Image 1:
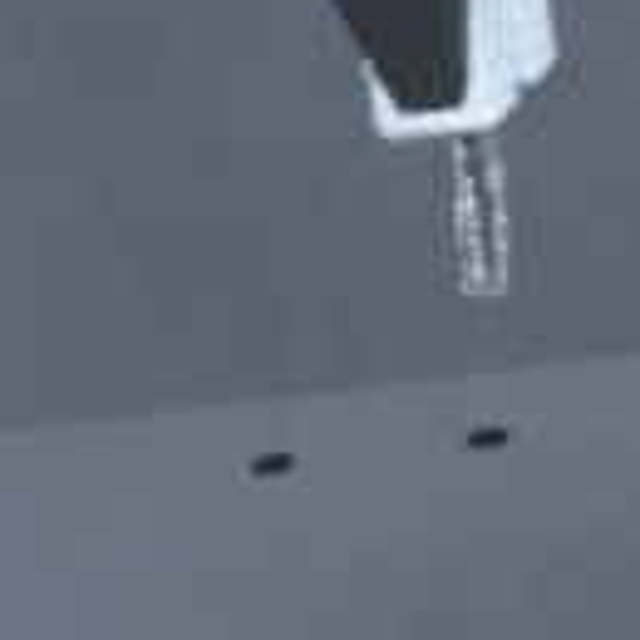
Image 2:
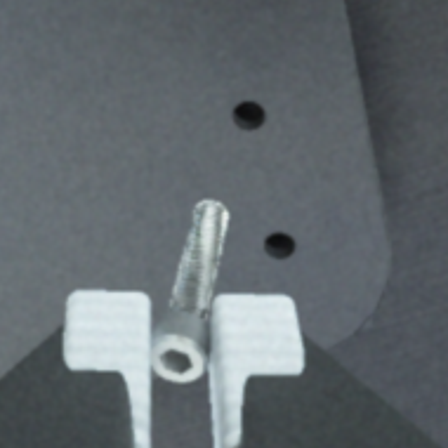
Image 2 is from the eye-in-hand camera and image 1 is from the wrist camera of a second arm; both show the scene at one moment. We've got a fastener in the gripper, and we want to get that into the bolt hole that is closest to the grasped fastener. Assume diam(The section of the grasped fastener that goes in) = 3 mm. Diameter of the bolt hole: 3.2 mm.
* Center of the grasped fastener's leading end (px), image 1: (486, 287)
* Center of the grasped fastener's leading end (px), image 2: (211, 213)
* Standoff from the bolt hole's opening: 13.0 mm
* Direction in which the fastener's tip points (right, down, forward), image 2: [0.20, -0.44, 0.88]
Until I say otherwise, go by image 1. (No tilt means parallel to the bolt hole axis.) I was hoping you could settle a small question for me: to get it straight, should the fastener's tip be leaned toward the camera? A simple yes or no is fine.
Yes
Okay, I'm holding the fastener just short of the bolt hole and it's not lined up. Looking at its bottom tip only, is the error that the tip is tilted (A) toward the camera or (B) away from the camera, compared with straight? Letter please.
B
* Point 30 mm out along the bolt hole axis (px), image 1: (429, 26)
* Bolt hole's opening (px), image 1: (487, 438)
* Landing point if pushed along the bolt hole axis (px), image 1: (509, 458)
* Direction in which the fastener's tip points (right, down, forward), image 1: [0.02, 0.82, 0.57]
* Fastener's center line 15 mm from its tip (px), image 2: (180, 344)
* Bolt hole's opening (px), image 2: (248, 115)
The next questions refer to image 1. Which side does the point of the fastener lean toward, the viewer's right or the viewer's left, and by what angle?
The viewer's left, 3°
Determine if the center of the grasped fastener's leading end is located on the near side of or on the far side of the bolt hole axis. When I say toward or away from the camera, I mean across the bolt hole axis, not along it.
Near side
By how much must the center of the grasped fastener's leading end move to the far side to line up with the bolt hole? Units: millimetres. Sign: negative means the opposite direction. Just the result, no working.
3.5
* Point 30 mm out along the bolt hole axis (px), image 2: (243, 329)
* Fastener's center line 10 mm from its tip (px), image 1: (477, 152)
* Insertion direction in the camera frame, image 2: [0.09, -0.36, 0.93]
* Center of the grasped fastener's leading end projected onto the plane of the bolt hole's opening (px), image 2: (217, 134)
